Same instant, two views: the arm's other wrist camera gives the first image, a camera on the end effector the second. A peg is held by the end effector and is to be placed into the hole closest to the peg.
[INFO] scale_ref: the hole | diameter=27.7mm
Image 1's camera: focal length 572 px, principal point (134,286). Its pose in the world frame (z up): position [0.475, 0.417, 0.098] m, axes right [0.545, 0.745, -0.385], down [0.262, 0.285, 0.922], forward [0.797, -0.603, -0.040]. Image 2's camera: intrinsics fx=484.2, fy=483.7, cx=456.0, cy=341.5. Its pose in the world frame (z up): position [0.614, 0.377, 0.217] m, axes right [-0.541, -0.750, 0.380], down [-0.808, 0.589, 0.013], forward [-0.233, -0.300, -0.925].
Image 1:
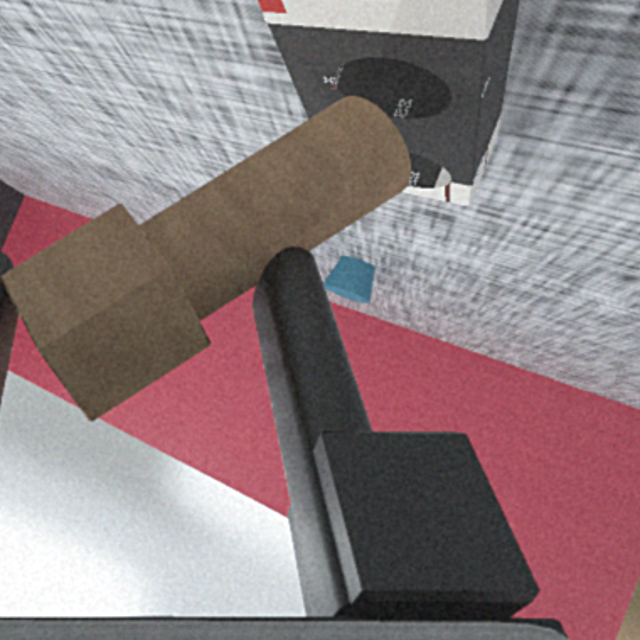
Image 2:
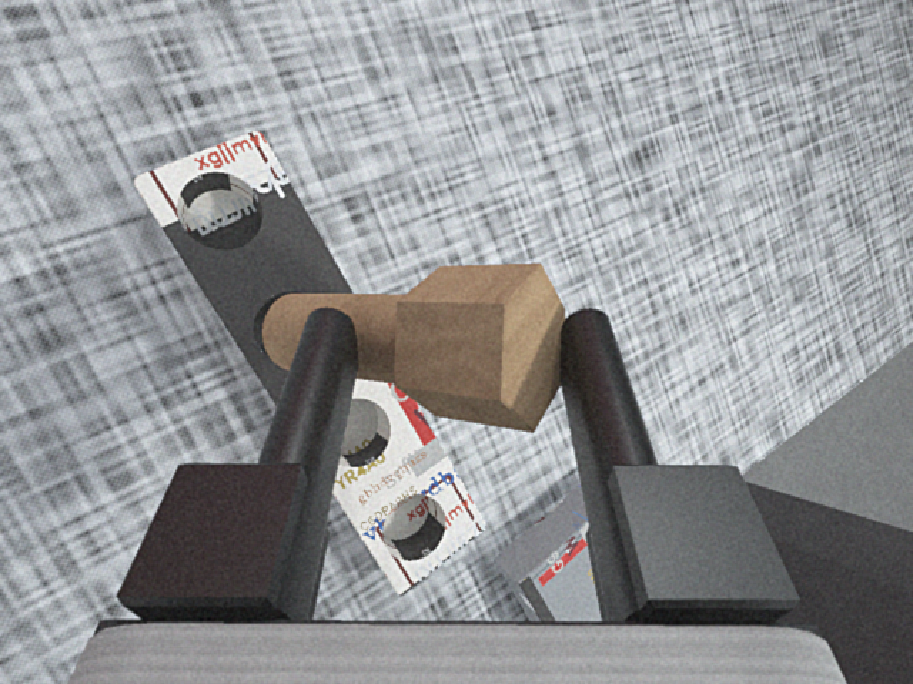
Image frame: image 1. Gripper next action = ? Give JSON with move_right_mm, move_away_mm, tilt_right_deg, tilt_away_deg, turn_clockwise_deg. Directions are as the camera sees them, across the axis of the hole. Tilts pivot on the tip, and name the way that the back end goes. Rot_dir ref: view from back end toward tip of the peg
{"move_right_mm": -0.3, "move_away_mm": 1.6, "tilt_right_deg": 33, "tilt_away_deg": 13, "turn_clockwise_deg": 0}
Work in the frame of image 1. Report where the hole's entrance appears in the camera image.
(390,90)
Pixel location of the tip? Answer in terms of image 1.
(369,147)
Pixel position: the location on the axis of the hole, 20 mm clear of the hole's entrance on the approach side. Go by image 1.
(360,164)
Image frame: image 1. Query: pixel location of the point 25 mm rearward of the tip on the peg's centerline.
(283,201)
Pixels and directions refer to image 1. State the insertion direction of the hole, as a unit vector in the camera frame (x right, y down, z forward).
[0.39, -0.92, 0.04]
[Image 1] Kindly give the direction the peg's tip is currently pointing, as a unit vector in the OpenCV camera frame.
[0.84, -0.53, 0.07]
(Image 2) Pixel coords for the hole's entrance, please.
(292,327)
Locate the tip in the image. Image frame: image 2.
(296,332)
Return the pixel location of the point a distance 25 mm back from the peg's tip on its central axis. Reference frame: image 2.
(348,335)
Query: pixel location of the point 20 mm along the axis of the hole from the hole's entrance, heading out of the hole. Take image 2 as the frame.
(296,327)
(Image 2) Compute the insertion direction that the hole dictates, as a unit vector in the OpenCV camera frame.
[-0.38, -0.01, 0.93]
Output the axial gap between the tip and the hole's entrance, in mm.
15.9
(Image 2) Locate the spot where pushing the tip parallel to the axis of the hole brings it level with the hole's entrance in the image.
(293,332)
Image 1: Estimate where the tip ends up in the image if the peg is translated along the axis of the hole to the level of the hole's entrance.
(393,87)
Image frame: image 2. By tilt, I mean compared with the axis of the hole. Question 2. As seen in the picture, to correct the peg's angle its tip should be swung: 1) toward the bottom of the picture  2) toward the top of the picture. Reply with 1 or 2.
1
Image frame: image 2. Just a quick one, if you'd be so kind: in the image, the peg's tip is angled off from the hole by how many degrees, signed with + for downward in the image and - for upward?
-2.9°
